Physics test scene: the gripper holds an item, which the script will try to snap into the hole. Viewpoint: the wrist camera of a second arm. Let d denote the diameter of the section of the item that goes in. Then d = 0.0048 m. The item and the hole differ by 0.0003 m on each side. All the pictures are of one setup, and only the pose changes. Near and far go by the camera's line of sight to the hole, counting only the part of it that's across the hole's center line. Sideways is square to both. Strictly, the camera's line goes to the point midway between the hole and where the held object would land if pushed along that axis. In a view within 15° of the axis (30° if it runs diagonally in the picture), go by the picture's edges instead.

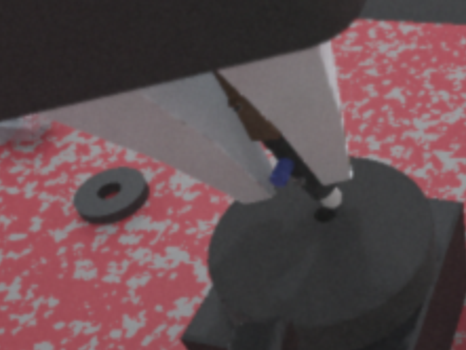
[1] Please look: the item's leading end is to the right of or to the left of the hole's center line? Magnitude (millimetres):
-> Right, 2.8 mm
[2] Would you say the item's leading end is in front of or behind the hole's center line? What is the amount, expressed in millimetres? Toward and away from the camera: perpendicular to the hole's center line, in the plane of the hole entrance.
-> Behind, 2.0 mm
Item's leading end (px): (334, 201)
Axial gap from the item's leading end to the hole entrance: 1.2 mm

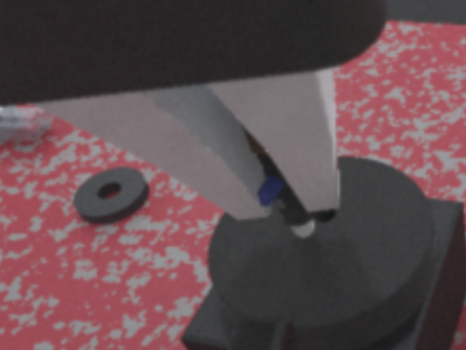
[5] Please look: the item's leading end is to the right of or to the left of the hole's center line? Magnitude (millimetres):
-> Left, 5.5 mm
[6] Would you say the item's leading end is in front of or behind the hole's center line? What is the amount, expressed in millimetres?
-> In front, 5.0 mm
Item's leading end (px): (304, 230)
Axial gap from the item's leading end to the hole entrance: 1.9 mm

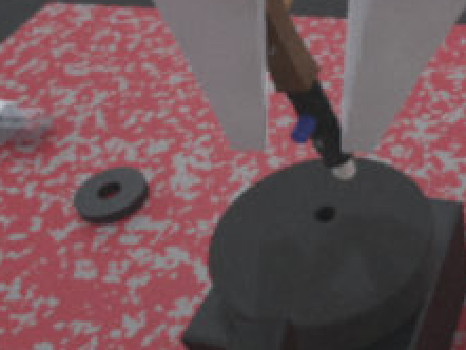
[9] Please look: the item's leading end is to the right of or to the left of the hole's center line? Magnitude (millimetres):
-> Right, 7.1 mm
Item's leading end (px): (347, 173)
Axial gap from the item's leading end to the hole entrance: 11.1 mm
